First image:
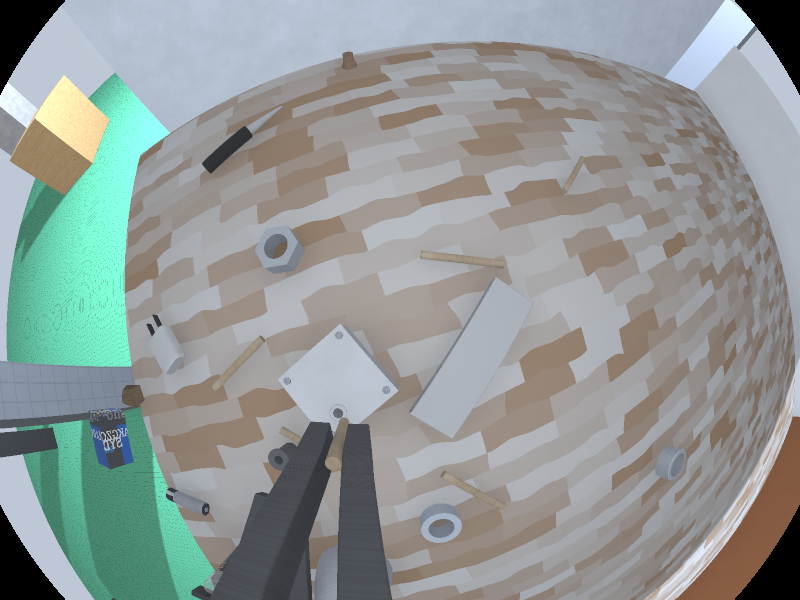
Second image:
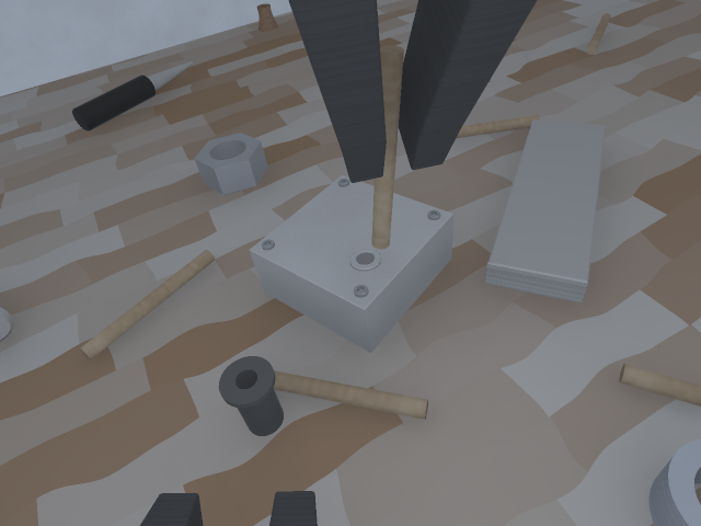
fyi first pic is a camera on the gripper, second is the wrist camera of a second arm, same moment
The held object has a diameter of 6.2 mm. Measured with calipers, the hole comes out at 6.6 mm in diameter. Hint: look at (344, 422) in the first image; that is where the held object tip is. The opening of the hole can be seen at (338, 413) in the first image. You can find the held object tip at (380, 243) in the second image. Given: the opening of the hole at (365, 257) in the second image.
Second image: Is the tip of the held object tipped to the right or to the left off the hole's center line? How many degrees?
Left, 7°

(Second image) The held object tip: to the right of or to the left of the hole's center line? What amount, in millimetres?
Right, 6 mm

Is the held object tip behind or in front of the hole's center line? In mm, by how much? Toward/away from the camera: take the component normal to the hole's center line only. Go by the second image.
In front, 3 mm

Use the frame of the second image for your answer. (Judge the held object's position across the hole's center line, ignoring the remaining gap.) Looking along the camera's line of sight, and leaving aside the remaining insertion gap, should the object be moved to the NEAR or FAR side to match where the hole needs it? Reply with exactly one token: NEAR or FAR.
FAR
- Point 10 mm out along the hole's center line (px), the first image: (334, 417)
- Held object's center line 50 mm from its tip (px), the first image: (336, 450)
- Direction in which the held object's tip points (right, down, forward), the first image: [-0.12, 0.17, 0.98]
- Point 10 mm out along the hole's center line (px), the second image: (362, 237)
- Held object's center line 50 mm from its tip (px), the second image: (388, 104)
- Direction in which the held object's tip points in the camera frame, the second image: [0.00, 0.73, 0.68]
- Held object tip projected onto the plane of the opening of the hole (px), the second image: (382, 260)
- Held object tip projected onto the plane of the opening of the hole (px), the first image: (346, 419)

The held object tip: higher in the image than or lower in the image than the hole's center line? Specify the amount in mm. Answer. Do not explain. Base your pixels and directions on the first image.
Lower, 3 mm

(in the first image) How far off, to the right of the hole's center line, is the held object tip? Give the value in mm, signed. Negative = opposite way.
6

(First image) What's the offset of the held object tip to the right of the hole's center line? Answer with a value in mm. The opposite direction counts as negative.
6

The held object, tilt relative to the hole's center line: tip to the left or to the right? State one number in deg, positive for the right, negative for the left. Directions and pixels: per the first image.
-7

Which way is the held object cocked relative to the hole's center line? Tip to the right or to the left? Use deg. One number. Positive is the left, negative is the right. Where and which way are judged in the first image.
7
